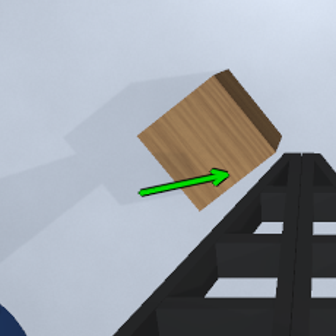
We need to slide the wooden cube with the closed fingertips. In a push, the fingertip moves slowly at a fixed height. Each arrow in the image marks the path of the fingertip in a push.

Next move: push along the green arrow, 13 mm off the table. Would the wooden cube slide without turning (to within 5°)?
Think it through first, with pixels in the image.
The push goes from [141, 192] to [225, 174].
In the image, it goes mostly right.
The center of mass is at [214, 135].
The push's line passes below the center of mass.
Pushing right, below the center of mass, turns it counterclockwise.
Answer: No
